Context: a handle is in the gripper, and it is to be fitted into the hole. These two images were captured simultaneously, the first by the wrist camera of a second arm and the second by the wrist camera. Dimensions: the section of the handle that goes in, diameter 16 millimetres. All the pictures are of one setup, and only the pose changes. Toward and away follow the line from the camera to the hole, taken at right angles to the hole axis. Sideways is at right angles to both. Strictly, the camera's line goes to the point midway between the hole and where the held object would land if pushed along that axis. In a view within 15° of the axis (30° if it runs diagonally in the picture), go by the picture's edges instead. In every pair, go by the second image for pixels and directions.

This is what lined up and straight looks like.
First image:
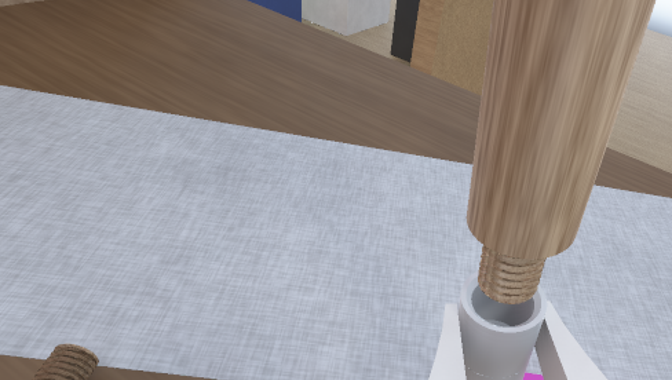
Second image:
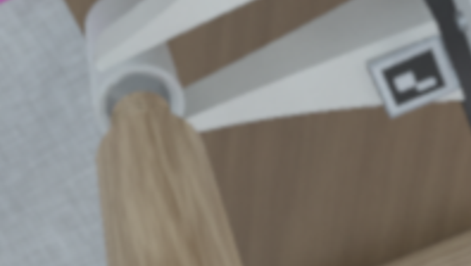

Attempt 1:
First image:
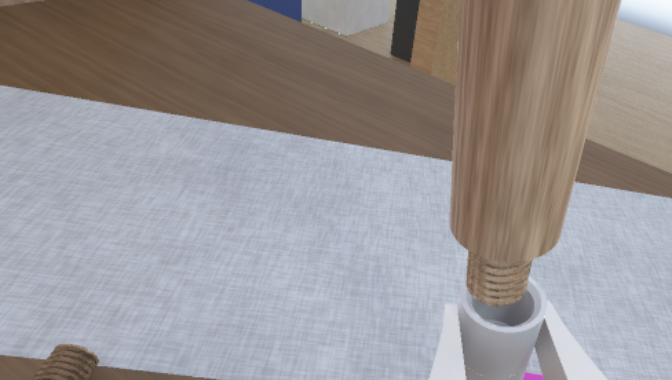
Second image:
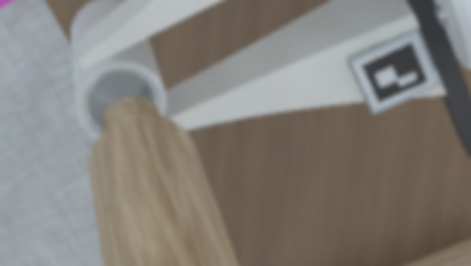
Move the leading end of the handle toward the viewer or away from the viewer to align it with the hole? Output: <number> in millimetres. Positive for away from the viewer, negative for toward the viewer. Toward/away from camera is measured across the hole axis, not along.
-2.7
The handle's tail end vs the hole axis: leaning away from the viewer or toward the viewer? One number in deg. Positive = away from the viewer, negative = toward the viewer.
+2
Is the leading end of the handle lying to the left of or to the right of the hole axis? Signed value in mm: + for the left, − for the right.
-1.7

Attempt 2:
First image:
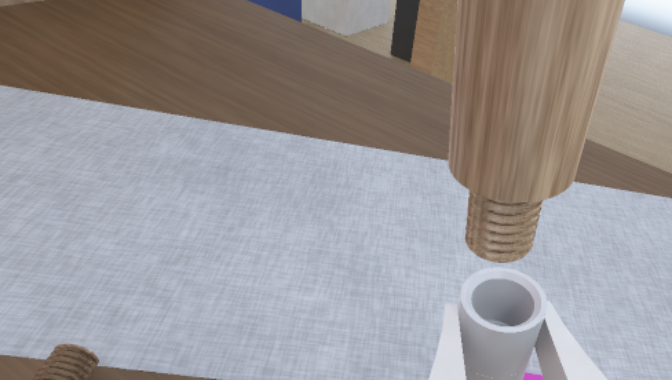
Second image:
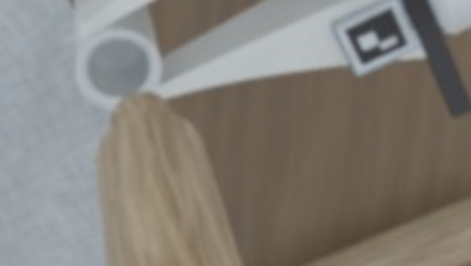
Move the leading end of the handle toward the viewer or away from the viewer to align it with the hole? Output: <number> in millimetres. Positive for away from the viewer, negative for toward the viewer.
-3.7
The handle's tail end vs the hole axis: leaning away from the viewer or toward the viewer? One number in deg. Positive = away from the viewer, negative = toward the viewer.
+1
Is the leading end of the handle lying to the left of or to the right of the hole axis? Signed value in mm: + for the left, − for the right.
-4.0

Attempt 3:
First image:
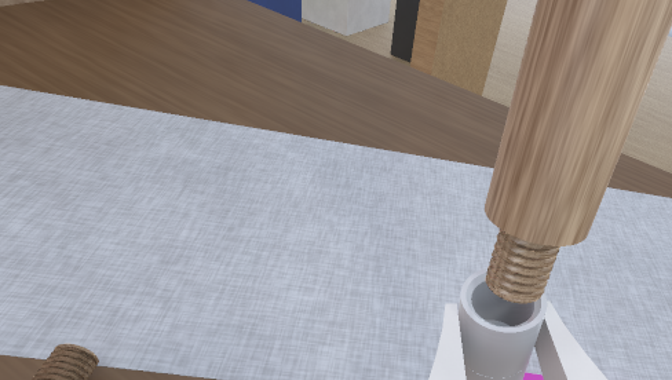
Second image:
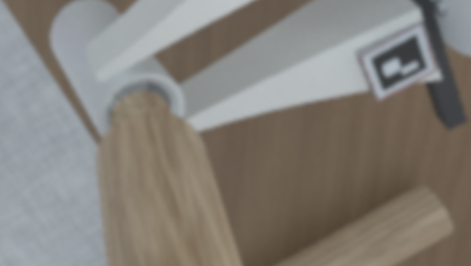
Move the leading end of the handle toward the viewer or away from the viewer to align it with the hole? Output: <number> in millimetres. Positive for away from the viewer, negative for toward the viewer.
+2.1
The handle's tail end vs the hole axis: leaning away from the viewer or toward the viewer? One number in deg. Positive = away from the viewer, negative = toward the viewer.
-7
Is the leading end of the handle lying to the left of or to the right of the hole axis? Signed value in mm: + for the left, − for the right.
+0.5

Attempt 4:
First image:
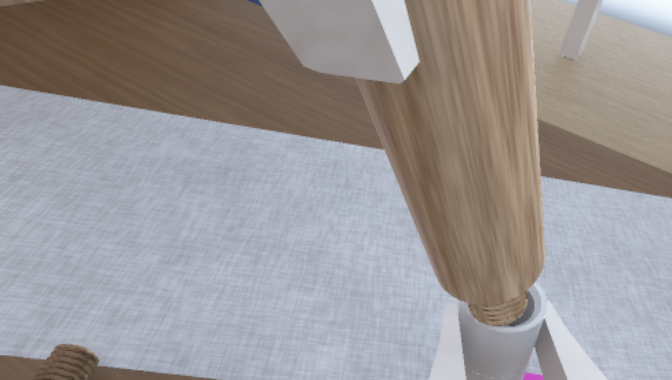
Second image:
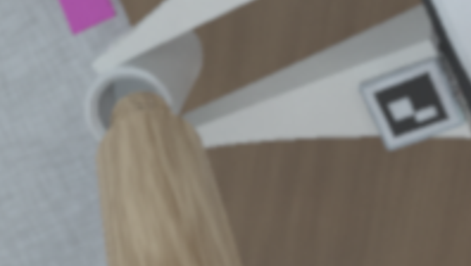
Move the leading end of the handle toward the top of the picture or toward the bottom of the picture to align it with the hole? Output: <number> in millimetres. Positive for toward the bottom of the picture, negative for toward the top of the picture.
-0.3
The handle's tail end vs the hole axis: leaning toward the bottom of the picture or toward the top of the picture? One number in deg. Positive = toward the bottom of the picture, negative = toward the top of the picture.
+8
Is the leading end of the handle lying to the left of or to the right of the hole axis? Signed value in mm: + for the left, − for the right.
-3.9
